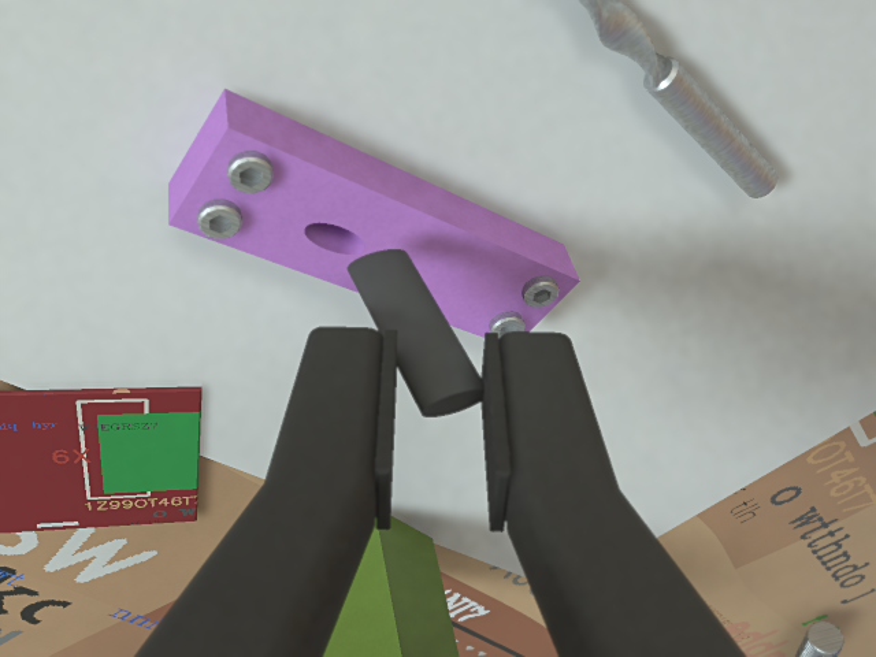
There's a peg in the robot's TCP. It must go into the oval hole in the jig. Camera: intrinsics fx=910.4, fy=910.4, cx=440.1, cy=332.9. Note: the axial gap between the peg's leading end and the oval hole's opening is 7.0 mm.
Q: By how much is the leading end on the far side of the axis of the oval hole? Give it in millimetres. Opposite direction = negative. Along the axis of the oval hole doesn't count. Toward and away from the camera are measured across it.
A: -0.4
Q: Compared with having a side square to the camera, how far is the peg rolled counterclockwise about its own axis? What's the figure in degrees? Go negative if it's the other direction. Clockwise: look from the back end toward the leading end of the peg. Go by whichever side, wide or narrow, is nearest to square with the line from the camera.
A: -20.9
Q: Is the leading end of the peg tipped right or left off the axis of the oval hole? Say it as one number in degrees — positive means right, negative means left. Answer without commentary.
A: -11.1
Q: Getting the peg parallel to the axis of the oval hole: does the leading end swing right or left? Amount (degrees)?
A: 11.1° right
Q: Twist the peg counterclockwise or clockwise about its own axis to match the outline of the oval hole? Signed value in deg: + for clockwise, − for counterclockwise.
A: 33.4
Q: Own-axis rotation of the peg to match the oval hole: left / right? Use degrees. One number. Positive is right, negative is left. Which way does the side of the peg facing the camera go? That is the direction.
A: 33.4
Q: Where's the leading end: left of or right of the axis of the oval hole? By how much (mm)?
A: 5.3 mm right
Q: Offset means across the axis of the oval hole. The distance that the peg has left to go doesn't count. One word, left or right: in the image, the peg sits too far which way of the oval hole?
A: right
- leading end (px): [377, 261]
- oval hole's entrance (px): [335, 239]
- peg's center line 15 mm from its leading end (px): [416, 331]
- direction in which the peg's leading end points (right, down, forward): [-0.39, -0.67, 0.63]
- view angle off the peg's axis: 45.2°
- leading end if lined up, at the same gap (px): [341, 271]
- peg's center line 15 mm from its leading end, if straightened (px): [395, 337]
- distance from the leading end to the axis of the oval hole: 5.4 mm
